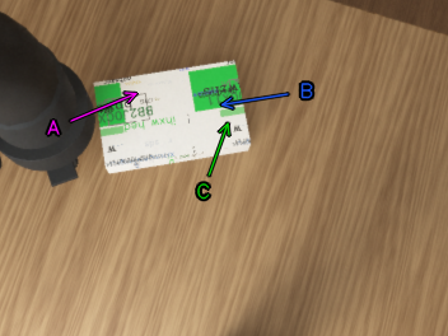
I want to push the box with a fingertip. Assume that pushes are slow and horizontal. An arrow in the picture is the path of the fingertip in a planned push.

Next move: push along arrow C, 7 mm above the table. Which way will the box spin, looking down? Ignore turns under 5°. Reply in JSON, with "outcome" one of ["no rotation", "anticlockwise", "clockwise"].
{"outcome": "anticlockwise"}

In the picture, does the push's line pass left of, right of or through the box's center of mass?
Right of it

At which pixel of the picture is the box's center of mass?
(171, 117)

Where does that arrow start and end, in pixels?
From (209, 175) to (227, 123)
